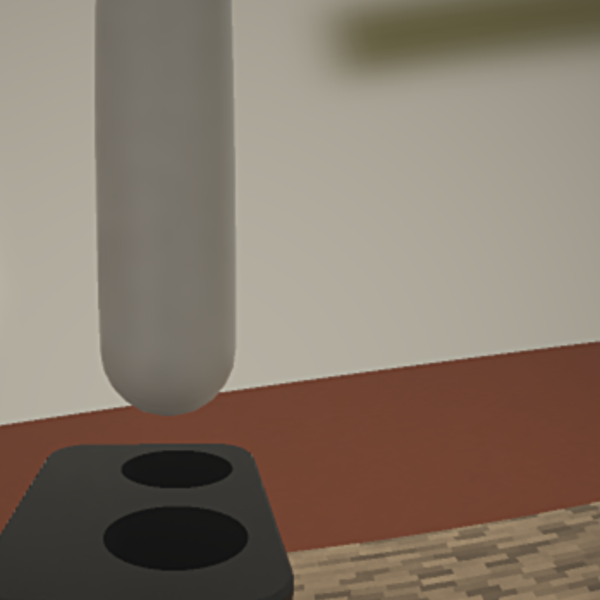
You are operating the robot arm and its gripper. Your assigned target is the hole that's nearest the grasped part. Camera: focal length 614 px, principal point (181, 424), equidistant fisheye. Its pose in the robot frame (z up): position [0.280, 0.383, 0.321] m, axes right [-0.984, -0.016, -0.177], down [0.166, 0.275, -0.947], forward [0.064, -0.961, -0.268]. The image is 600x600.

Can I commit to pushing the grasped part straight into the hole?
Yes. It's lined up and straight, so guide it straight in.
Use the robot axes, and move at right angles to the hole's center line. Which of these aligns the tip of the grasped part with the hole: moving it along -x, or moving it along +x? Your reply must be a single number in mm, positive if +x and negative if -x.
-0.7
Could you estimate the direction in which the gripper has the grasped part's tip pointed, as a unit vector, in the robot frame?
[0.17, 0.00, -0.99]
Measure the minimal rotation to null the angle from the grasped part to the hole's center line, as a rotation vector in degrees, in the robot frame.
[0, 0, 0]
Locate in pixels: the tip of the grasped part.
(169, 412)
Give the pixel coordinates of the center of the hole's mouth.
(175, 535)
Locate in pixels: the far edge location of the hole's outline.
(174, 506)
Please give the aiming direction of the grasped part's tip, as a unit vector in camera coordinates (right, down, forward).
[0.01, 0.96, 0.28]
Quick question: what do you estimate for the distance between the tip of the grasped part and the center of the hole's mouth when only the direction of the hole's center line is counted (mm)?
19.2 mm
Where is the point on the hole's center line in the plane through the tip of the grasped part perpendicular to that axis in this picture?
(174, 412)
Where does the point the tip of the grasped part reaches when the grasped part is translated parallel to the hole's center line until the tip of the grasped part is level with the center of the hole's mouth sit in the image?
(171, 534)
